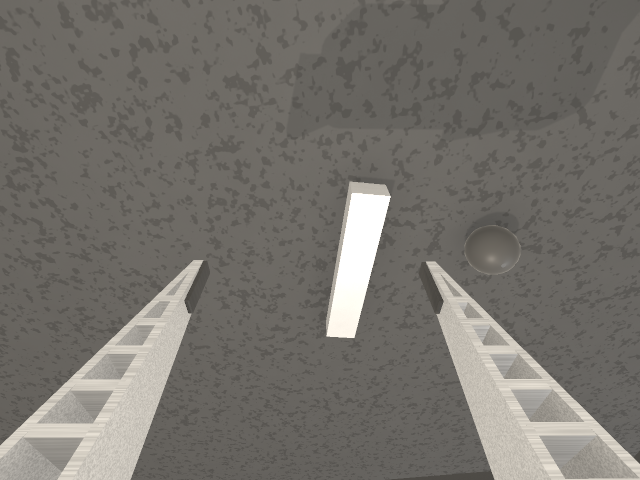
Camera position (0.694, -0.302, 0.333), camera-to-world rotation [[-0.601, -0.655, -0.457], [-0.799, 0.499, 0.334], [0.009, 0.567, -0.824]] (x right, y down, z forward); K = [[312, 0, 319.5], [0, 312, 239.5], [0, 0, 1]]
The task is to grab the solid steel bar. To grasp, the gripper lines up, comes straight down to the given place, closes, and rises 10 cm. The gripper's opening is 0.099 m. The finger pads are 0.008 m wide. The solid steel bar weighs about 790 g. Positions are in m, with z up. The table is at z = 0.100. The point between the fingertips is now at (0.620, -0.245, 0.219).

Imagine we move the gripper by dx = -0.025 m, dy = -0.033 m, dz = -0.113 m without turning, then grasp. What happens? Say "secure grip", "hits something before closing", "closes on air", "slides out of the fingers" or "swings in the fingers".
closes on air

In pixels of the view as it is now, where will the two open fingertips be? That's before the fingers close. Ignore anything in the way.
(305, 172) and (433, 173)

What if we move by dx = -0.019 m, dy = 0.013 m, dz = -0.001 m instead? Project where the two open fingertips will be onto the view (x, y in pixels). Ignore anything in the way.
(220, 299) and (412, 299)

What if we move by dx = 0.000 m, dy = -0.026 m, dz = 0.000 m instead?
(249, 238) and (473, 239)
